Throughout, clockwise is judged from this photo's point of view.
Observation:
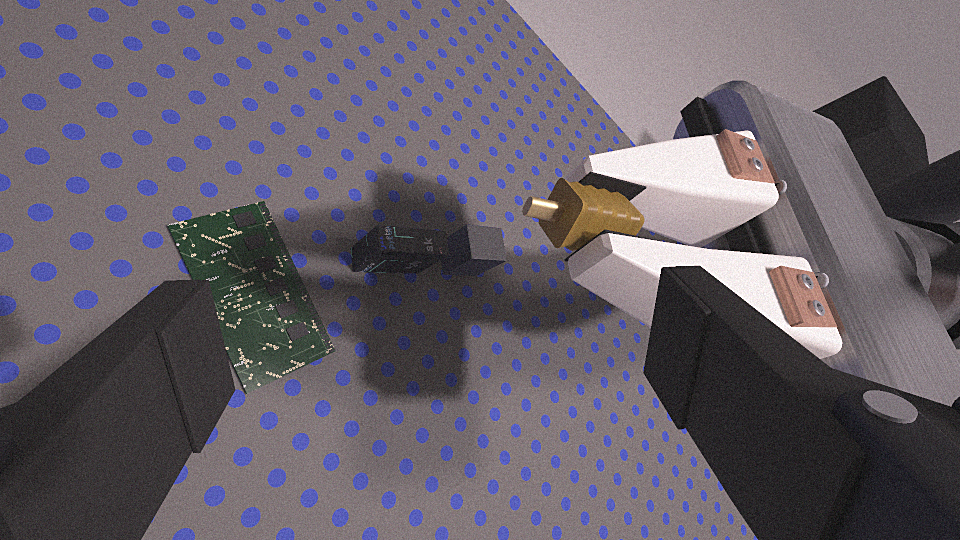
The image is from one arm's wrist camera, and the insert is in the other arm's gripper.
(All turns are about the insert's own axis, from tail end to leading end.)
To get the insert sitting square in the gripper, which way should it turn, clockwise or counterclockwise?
Clockwise
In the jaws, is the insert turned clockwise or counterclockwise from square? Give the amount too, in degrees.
Counterclockwise, 26°
